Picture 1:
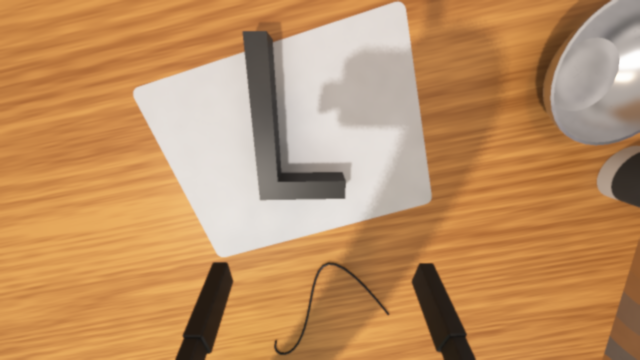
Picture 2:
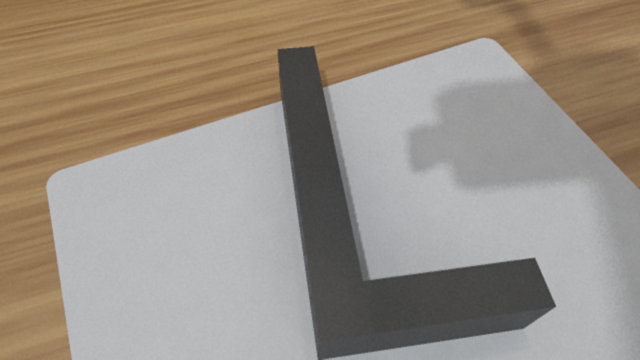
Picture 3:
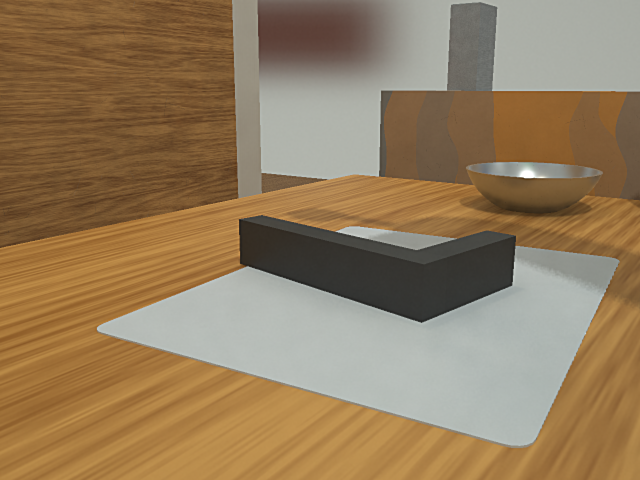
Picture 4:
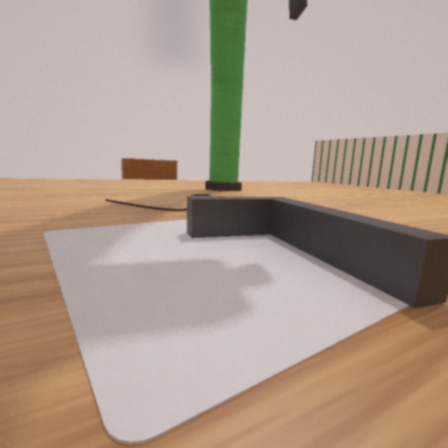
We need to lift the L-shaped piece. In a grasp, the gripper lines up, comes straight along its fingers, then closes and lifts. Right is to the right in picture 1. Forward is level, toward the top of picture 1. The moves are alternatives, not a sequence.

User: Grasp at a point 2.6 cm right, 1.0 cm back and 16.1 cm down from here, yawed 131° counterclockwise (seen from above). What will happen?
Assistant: It slips out as the fingers close.

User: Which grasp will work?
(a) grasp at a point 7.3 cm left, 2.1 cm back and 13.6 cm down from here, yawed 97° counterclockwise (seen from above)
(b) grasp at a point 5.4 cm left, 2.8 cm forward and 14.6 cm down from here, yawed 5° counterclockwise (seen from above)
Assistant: (b)

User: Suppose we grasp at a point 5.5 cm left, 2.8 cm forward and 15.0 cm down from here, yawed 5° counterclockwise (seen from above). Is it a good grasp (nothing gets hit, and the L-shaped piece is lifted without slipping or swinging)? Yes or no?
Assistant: Yes

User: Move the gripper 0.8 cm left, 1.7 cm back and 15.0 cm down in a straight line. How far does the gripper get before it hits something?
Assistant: About 14.2 cm

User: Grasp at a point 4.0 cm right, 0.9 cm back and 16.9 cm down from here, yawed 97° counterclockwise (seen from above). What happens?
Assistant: The fingers miss it, and close on air.

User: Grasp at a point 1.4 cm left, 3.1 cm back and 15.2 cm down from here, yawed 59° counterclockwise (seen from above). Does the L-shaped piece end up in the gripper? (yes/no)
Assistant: yes

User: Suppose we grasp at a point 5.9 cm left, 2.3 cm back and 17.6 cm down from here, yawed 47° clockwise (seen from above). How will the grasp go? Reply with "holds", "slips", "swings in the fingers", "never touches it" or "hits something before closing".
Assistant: hits something before closing

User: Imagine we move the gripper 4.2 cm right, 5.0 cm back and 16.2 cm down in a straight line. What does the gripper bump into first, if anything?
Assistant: Nothing

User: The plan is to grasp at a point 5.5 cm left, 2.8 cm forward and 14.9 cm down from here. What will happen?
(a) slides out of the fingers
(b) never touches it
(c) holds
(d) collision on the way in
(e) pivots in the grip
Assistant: c

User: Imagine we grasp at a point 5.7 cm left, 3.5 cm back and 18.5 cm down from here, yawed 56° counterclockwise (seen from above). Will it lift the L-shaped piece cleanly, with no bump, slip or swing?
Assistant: No.
